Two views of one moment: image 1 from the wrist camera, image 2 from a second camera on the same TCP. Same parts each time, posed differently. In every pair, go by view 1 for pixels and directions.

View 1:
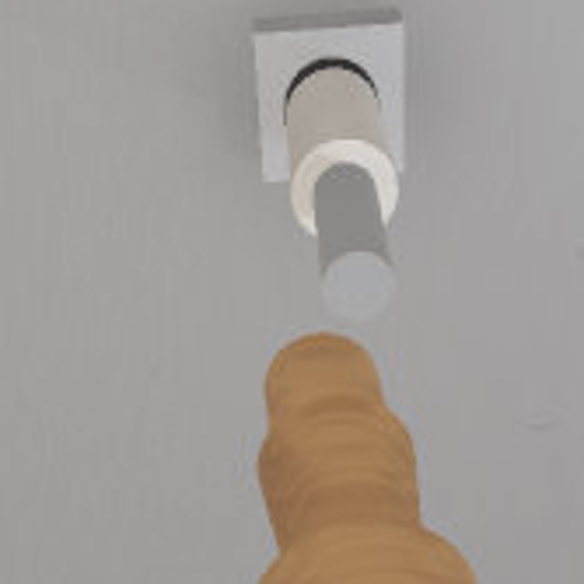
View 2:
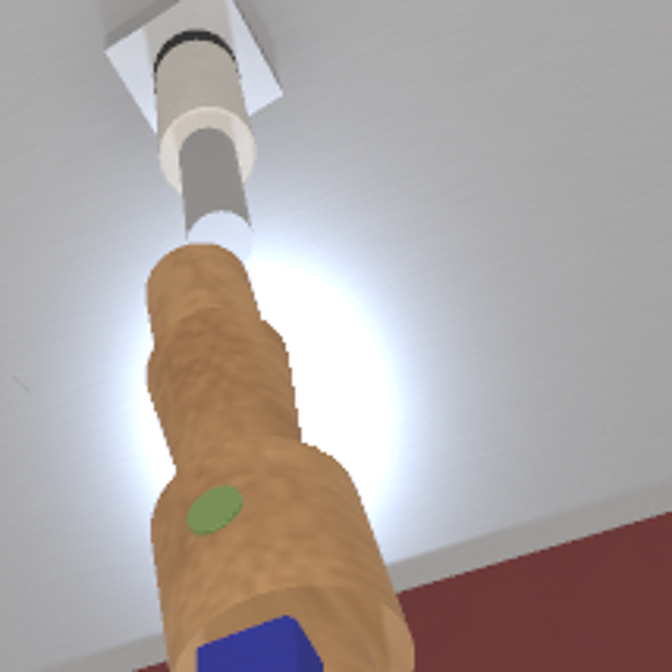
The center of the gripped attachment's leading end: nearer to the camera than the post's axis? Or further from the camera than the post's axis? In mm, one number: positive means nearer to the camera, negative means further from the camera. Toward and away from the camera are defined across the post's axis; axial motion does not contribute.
-1.4

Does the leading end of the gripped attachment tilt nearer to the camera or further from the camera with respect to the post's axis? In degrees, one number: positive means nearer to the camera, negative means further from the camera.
-3

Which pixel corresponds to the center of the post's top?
(358, 286)

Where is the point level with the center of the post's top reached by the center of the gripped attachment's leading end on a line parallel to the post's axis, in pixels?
(313, 301)

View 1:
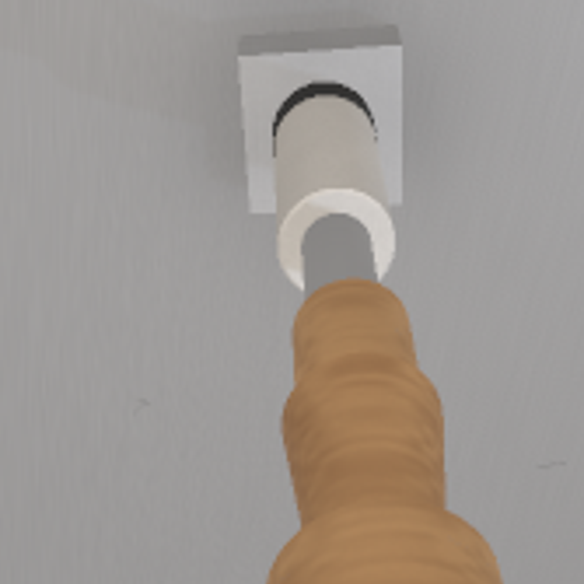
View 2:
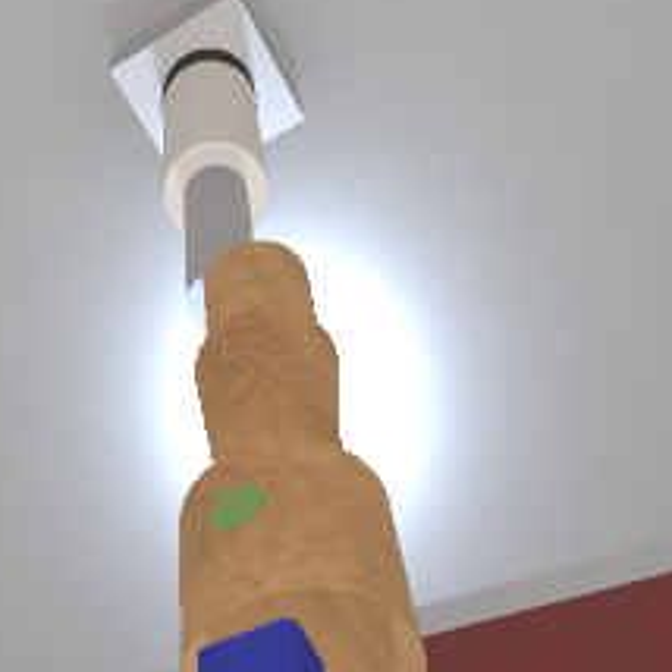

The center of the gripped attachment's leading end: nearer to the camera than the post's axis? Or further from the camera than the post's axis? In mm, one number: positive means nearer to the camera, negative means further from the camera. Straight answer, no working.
5.8

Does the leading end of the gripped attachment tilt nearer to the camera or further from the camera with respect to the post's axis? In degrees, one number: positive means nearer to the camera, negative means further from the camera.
0

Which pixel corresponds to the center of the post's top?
(350, 367)

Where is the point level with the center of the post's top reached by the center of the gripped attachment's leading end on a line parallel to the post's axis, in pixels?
(350, 330)

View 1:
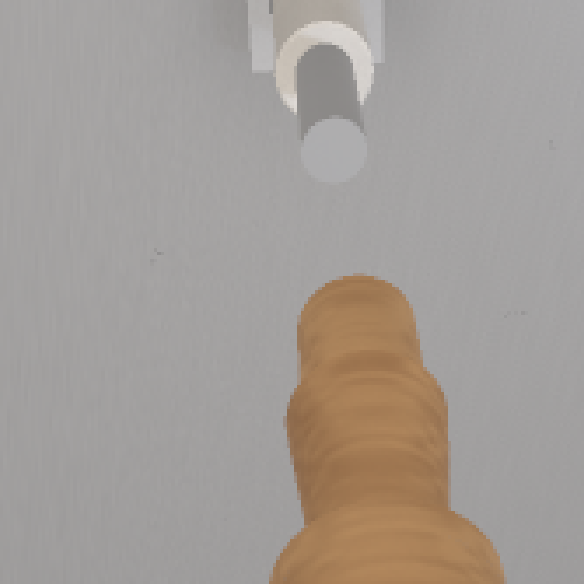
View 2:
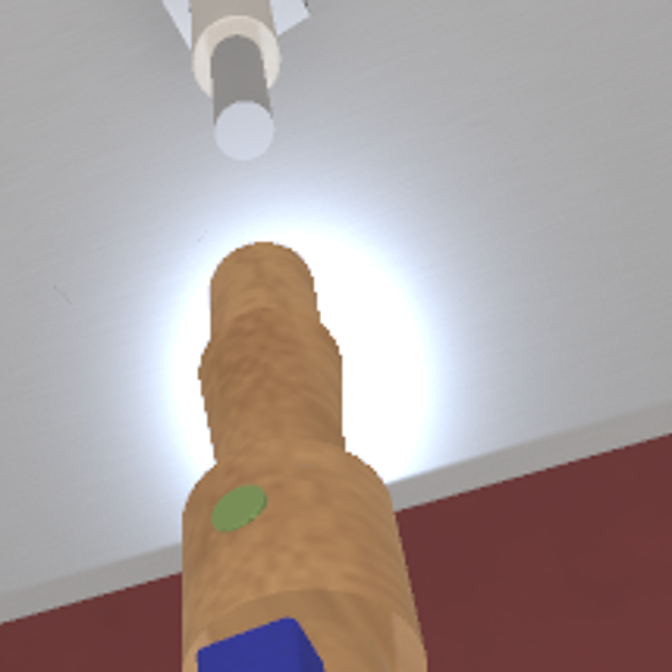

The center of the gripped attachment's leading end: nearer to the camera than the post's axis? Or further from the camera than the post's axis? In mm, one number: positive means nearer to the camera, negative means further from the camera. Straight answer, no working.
-0.1

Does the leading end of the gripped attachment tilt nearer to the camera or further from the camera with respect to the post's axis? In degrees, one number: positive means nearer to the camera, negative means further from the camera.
0

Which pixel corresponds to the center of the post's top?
(334, 151)

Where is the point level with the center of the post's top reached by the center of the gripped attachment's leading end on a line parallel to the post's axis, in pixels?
(334, 151)
